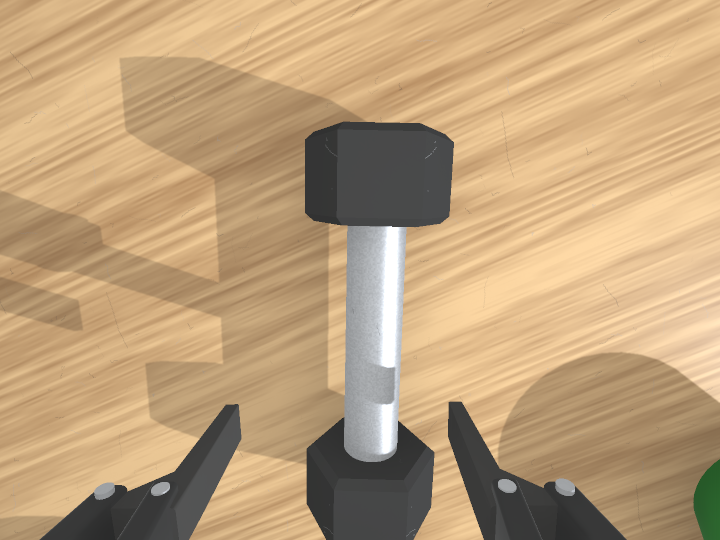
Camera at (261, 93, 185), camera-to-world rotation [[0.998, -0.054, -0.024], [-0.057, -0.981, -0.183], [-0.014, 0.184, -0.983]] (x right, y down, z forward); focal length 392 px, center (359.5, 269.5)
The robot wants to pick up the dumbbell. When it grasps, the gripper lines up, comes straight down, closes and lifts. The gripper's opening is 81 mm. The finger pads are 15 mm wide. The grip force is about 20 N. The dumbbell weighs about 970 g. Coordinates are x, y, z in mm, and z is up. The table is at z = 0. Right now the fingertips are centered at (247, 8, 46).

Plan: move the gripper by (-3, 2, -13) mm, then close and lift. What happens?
It slips out of the fingers as they lift.

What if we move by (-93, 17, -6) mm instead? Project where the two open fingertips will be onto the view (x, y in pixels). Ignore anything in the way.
(10, 385) and (210, 382)

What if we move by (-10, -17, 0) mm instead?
(220, 461) and (423, 459)

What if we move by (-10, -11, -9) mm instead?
(225, 433) and (419, 431)
